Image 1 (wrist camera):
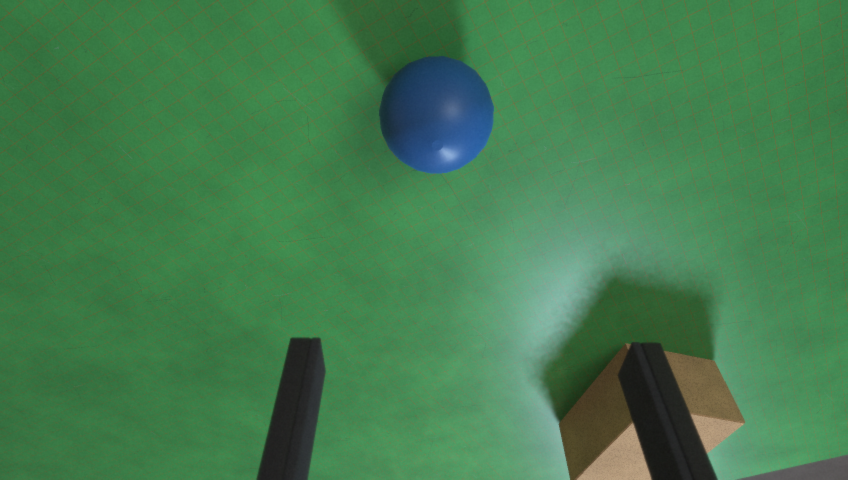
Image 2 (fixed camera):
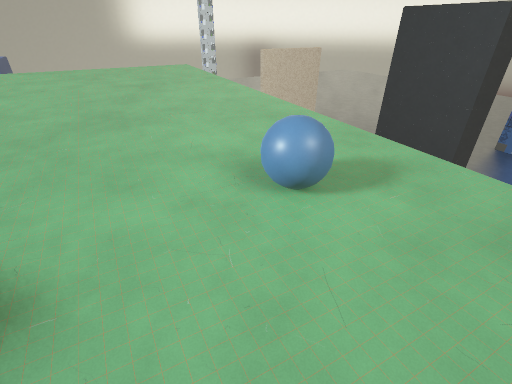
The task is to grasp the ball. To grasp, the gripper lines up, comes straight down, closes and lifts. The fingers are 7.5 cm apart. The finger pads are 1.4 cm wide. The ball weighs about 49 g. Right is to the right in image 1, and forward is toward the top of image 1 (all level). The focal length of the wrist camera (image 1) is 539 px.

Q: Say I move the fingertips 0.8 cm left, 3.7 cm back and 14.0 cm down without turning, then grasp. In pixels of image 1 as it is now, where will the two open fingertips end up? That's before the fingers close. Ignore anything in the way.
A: (357, 169) and (509, 172)

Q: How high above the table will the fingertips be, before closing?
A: 3.6 cm

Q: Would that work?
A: No
